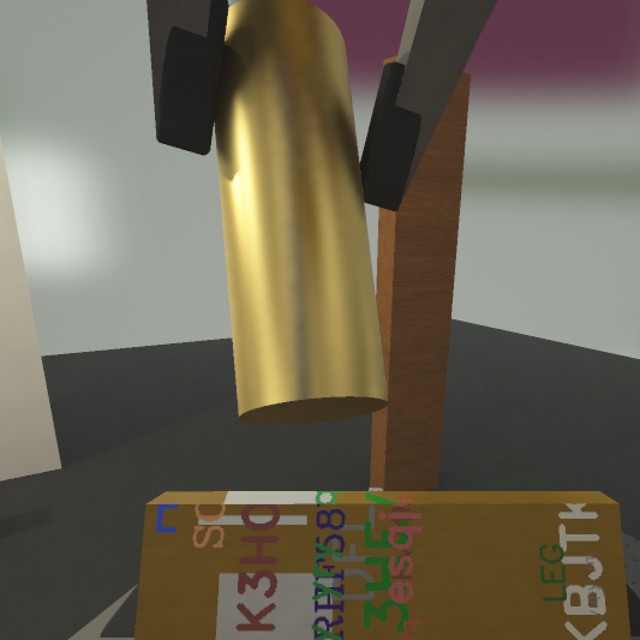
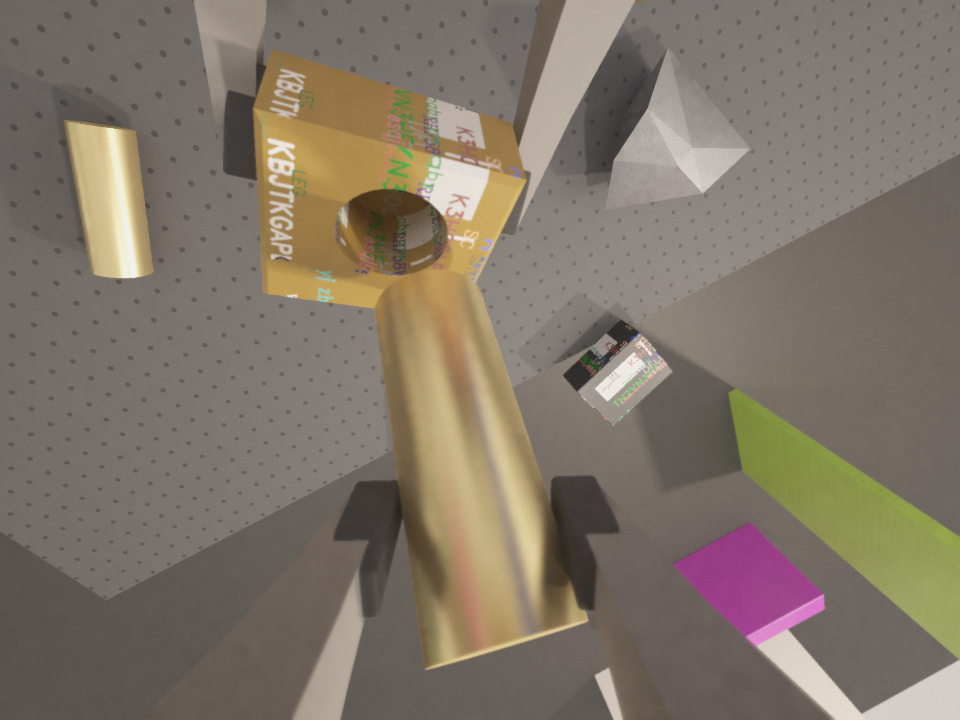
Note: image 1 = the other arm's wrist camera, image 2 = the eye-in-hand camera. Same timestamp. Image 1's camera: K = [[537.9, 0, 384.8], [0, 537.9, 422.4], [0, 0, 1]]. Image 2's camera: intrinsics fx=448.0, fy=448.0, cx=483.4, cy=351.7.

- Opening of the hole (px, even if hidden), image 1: (371, 501)
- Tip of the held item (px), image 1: (315, 412)
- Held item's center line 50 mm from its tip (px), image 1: (289, 163)
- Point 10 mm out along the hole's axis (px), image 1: (371, 442)
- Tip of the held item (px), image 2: (429, 309)
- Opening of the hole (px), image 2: (392, 236)
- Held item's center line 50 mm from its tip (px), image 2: (474, 503)
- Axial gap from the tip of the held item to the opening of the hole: 1.67 cm
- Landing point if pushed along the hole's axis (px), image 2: (426, 261)
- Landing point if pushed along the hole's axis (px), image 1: (312, 503)
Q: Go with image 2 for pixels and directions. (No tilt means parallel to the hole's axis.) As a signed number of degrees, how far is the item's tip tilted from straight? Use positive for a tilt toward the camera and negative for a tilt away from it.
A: -2.4°
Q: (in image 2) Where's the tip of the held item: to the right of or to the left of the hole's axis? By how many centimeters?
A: Right, 0.87 cm
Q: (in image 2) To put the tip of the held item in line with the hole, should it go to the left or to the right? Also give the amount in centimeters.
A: Left, 0.87 cm
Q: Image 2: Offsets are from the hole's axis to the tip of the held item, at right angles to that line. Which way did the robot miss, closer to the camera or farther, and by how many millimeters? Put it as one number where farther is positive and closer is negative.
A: +8.9 mm
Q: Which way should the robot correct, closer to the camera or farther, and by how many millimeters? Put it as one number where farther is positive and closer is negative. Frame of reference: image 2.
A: -8.9 mm
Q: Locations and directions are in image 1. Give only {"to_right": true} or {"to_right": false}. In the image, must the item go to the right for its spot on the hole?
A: {"to_right": true}
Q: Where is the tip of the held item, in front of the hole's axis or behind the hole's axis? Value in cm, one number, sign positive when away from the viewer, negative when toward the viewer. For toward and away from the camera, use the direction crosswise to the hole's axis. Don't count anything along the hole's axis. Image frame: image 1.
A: 0.74
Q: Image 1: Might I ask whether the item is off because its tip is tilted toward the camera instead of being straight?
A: No
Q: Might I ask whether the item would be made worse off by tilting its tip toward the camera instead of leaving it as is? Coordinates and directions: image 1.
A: No
